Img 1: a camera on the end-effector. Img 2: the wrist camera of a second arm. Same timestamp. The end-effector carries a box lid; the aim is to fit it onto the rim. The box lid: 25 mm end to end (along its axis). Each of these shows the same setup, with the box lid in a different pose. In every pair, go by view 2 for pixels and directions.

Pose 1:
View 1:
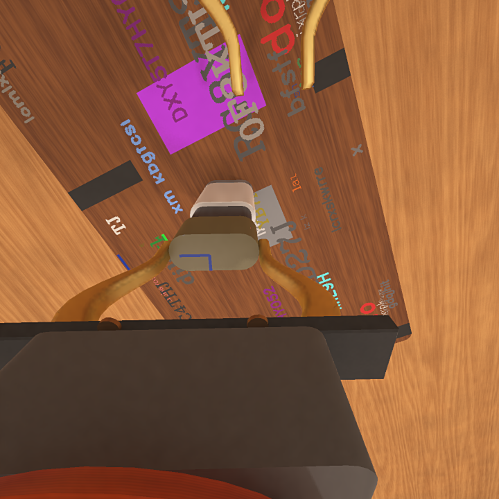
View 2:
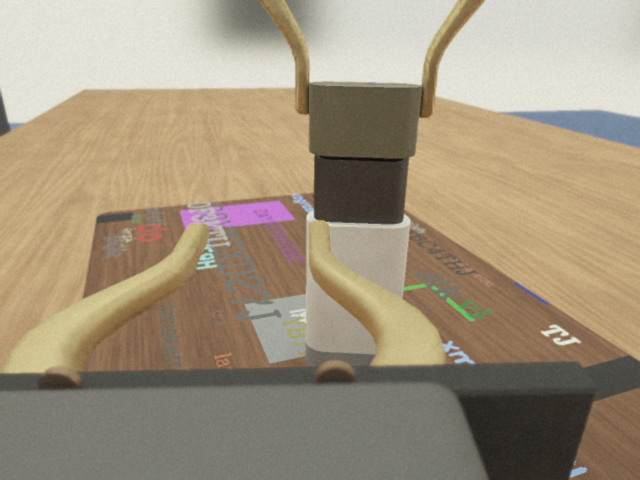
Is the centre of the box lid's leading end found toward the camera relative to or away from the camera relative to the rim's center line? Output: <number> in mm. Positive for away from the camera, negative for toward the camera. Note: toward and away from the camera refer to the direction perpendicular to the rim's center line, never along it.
0

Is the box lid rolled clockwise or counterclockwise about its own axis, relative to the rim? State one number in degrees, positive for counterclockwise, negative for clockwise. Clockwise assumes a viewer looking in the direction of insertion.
0

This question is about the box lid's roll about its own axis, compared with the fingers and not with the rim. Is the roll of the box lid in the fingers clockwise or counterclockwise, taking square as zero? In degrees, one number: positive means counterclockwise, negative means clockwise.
0

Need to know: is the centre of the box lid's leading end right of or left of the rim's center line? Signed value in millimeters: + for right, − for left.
0
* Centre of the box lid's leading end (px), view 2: [361, 152]

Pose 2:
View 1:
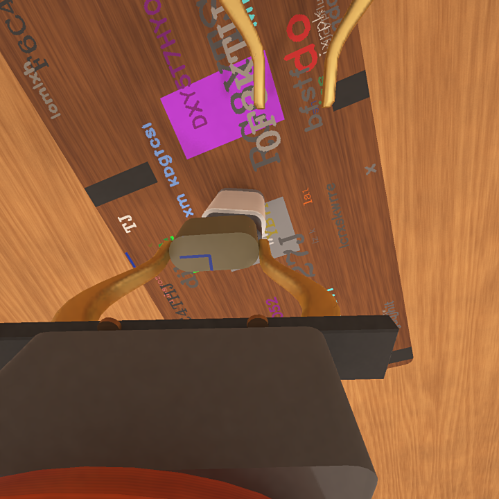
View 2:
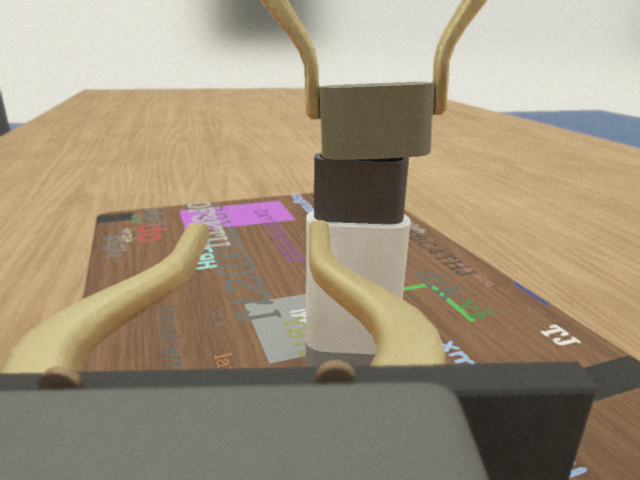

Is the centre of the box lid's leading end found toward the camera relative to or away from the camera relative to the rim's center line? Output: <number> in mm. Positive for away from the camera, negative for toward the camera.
-3

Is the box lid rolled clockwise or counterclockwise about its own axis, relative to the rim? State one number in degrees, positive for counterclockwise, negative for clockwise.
7

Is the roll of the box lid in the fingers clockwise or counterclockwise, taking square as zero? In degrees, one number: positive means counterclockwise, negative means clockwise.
3

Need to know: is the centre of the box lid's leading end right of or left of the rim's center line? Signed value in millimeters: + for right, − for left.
5
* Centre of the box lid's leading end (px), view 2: [375, 153]

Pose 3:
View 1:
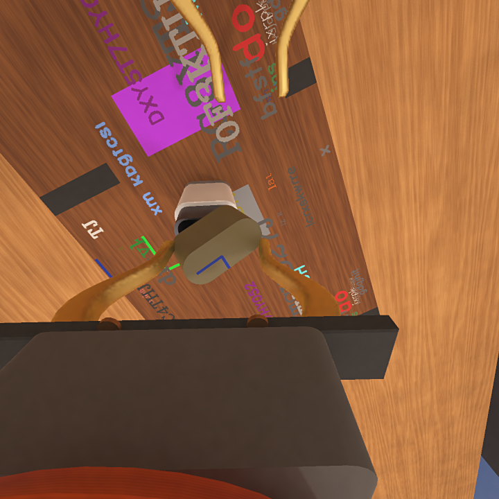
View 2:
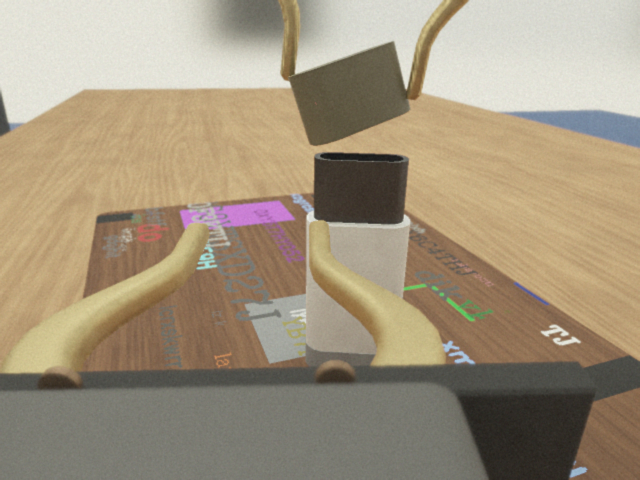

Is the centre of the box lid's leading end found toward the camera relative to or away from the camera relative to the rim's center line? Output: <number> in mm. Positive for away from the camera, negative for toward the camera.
-2

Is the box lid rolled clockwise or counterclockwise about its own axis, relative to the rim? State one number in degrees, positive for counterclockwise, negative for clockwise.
26

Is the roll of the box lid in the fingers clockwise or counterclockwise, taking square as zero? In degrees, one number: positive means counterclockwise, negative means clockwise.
26

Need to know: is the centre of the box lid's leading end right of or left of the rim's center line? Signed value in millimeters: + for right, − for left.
-1
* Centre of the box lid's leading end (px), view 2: [360, 126]

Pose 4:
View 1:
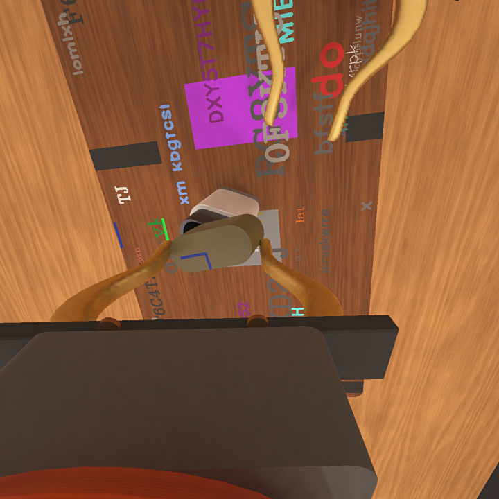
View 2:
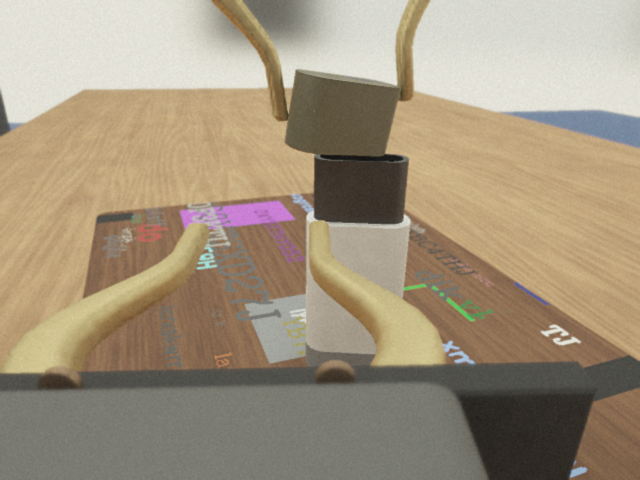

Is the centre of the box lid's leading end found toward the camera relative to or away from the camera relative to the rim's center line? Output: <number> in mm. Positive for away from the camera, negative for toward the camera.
-7

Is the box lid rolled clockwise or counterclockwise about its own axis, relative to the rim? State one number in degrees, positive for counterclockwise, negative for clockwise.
34

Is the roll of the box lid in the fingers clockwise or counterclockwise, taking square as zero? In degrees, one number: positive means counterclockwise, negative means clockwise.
15

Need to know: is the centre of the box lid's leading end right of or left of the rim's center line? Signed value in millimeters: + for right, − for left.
-10
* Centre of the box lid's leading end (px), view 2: [336, 148]
